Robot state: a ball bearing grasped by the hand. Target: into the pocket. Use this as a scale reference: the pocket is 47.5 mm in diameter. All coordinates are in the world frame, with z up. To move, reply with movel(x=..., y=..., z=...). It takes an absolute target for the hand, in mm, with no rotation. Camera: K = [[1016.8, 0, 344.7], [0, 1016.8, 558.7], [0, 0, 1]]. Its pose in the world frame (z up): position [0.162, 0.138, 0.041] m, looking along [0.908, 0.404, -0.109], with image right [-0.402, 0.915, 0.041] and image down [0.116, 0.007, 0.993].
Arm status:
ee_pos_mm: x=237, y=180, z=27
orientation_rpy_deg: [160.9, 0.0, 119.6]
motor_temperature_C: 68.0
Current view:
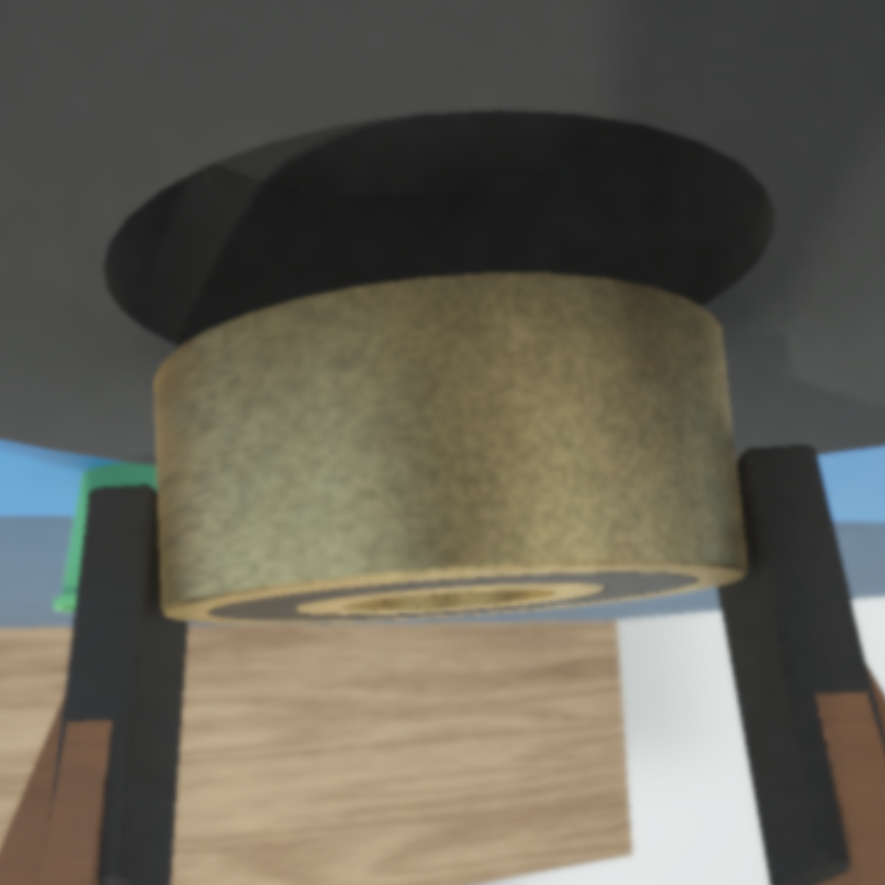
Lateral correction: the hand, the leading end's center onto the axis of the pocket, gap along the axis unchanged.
movel(x=227, y=175, z=27)
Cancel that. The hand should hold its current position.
movel(x=237, y=180, z=27)
